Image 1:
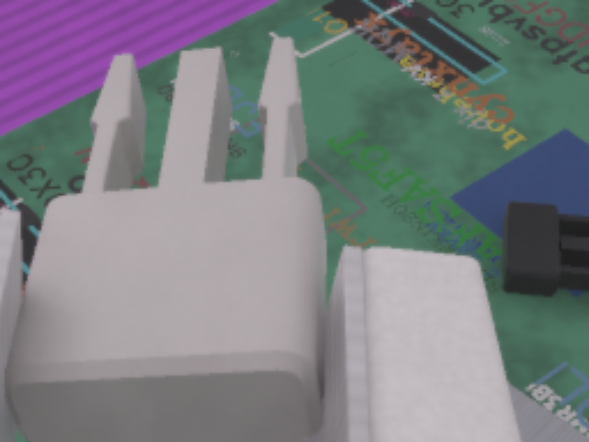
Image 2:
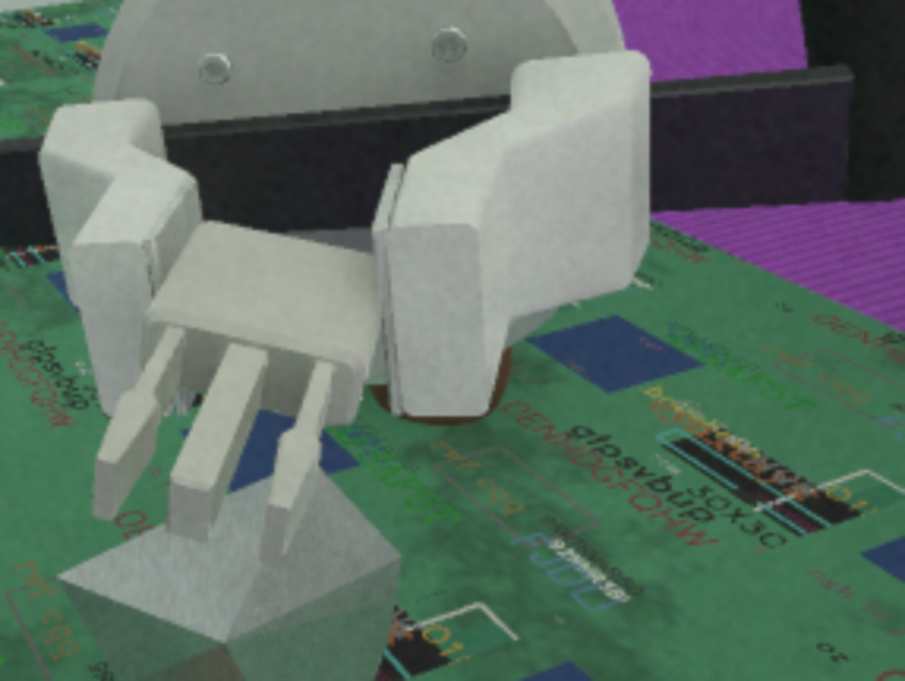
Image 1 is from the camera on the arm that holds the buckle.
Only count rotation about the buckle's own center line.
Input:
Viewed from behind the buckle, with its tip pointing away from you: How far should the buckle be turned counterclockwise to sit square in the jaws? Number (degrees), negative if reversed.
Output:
-16
